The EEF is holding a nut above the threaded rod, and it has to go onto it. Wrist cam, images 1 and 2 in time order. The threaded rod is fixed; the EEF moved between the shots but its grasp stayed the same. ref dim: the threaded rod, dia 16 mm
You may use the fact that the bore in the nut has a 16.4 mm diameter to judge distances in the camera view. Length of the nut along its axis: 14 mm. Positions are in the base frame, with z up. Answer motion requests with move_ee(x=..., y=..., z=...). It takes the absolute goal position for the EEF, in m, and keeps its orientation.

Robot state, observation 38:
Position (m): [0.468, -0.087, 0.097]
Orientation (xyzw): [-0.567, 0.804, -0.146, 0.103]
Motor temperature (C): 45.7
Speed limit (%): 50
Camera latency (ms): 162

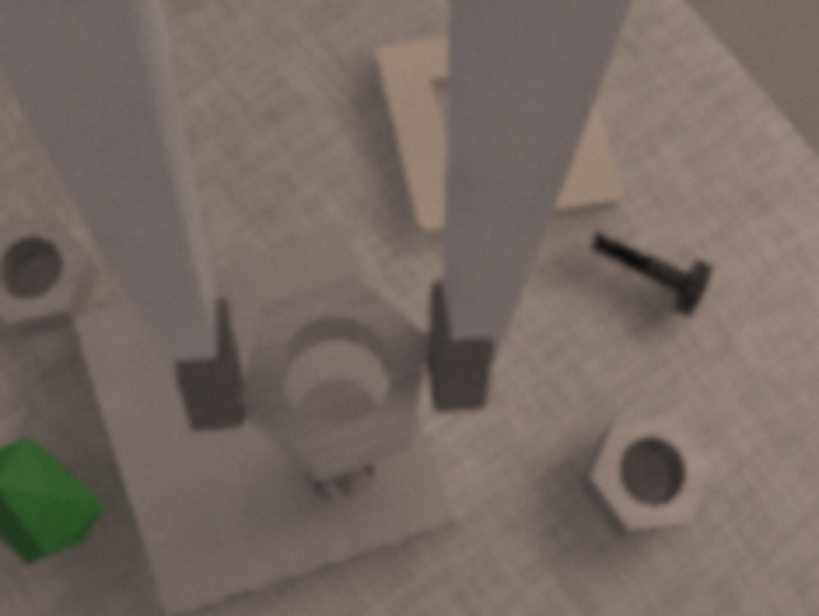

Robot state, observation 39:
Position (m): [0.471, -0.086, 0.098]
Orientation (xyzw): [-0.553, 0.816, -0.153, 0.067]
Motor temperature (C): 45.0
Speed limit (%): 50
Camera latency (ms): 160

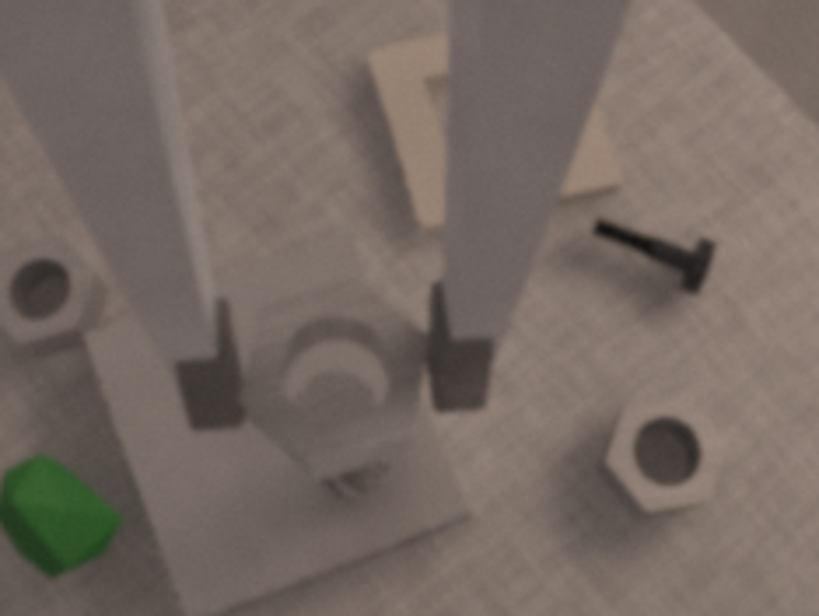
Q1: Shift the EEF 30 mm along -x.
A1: move_ee(x=0.441, y=-0.086, z=0.098)
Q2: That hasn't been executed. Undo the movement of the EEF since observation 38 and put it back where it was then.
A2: move_ee(x=0.468, y=-0.087, z=0.097)
